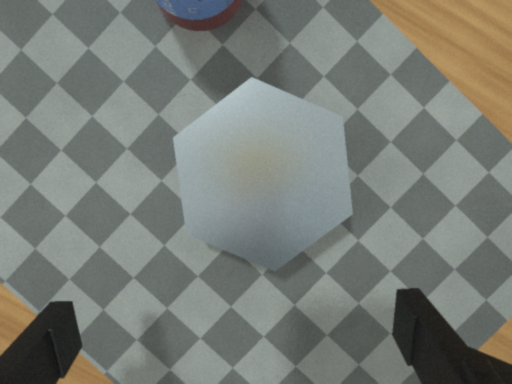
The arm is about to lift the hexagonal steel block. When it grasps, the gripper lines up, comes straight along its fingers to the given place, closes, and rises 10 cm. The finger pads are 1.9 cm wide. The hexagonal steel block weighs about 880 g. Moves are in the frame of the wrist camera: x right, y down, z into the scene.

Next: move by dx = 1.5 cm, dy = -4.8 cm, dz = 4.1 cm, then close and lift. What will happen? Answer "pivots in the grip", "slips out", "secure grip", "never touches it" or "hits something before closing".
secure grip
